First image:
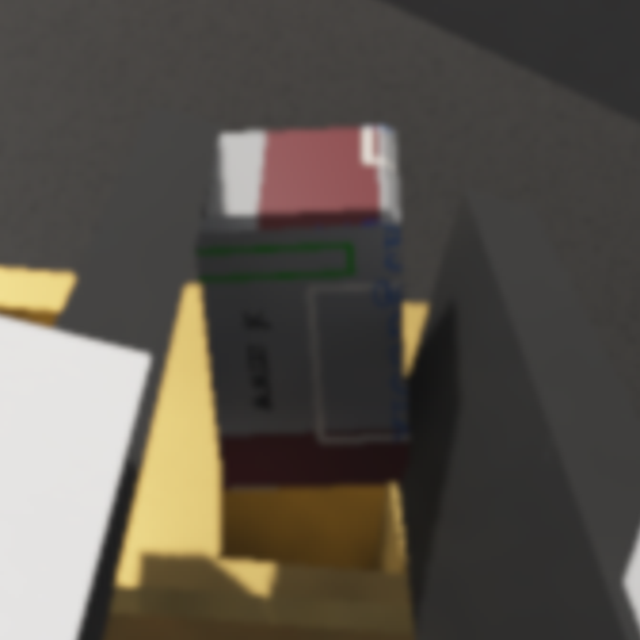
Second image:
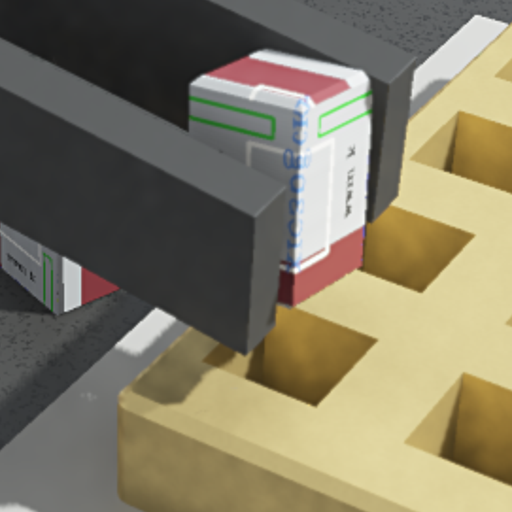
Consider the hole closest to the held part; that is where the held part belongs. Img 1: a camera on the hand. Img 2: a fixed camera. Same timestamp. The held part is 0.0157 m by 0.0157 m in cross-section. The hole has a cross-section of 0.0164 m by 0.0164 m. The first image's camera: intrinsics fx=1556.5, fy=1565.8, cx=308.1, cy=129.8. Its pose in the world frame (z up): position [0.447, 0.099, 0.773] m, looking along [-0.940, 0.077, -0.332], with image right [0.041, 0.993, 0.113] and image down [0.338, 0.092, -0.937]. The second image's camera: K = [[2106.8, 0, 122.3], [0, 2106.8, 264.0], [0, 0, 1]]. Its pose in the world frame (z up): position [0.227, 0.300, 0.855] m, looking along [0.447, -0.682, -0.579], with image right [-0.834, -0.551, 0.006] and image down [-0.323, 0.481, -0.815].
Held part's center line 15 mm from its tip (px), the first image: [307, 290]
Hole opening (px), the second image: [290, 350]
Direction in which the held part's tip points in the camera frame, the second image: [-0.01, 0.92, 0.40]
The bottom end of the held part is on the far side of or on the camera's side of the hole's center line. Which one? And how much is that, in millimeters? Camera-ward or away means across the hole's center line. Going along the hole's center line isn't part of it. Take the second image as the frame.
2 mm to the far side
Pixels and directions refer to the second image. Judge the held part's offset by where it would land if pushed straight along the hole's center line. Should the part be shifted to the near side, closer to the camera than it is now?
Yes
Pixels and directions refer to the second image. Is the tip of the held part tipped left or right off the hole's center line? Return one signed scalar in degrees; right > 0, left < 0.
+1
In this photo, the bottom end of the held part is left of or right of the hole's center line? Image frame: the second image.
Left
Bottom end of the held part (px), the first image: [318, 436]
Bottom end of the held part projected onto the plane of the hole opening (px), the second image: [269, 340]
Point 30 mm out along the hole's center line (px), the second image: [303, 148]
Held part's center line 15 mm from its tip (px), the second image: [278, 163]
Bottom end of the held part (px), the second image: [273, 276]
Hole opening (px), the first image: [308, 512]
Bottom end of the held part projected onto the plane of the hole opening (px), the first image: [305, 533]
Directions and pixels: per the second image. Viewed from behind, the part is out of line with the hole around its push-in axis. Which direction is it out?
Clockwise
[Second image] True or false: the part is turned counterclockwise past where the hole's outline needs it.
False
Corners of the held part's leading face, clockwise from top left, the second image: [195, 280], [257, 246], [350, 273], [290, 309]
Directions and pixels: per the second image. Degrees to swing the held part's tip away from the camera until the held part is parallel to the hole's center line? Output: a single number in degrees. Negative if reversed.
+12
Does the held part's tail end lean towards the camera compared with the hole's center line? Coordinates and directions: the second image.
No
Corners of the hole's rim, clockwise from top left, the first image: [220, 457], [388, 470], [405, 573], [217, 559]
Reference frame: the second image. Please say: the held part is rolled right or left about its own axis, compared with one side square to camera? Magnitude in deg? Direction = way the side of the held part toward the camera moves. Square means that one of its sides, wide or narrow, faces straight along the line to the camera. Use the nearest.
32 degrees left
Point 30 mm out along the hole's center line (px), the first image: [348, 209]
